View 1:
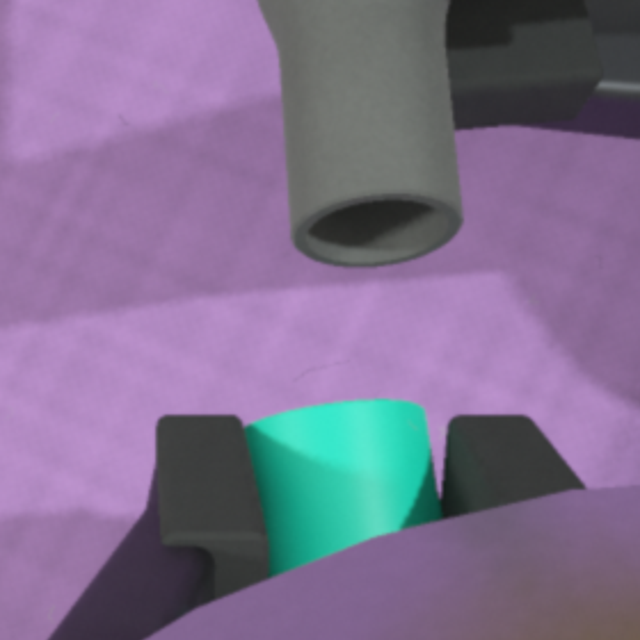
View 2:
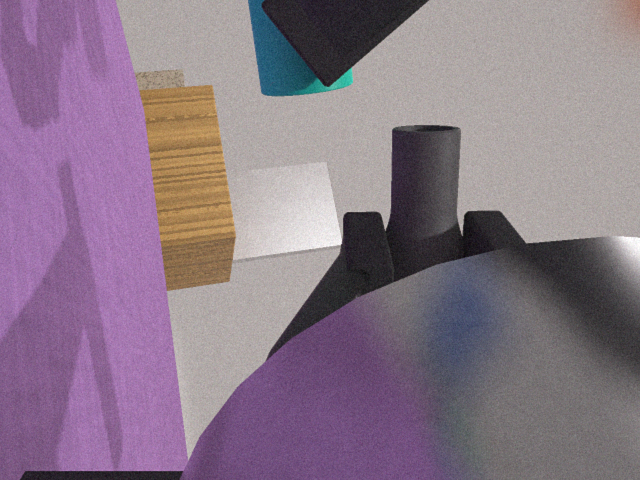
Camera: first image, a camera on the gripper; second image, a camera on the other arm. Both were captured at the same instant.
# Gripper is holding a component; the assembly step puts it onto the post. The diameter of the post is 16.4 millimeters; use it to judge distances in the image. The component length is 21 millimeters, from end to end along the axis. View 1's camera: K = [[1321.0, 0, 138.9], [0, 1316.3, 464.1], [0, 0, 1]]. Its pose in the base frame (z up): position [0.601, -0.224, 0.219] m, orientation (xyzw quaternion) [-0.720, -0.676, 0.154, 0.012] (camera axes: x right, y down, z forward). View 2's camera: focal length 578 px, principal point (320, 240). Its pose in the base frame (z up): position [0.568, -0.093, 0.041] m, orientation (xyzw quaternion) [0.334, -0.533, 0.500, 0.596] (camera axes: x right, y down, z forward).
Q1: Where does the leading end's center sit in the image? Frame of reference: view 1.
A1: (328, 423)
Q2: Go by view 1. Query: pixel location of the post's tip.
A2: (376, 232)
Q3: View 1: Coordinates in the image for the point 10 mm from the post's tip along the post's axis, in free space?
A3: (384, 329)
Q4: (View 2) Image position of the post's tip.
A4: (426, 128)
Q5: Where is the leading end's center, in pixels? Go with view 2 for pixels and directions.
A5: (307, 88)
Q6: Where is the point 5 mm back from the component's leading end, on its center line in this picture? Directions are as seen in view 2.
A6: (304, 66)
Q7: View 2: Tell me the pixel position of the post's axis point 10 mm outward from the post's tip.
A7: (427, 85)
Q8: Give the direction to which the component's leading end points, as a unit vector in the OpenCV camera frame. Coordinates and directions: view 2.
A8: [0.11, 0.92, 0.37]
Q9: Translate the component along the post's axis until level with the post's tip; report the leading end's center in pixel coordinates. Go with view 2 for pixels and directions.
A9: (308, 130)
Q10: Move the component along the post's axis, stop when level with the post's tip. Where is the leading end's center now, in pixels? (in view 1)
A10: (322, 343)
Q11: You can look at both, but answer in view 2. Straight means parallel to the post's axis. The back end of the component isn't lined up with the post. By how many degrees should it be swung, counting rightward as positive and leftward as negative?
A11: +5°
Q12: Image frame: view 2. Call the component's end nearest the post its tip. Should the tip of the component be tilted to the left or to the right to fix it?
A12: The tip should be tilted to the left.
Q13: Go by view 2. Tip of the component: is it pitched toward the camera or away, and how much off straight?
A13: Away, 6°
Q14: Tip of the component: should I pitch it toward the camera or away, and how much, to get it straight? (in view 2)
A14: Toward, 6°
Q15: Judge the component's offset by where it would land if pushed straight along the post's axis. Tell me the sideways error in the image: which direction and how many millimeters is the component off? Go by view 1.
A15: Left, 6.5 mm
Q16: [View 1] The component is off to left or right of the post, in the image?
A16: Left
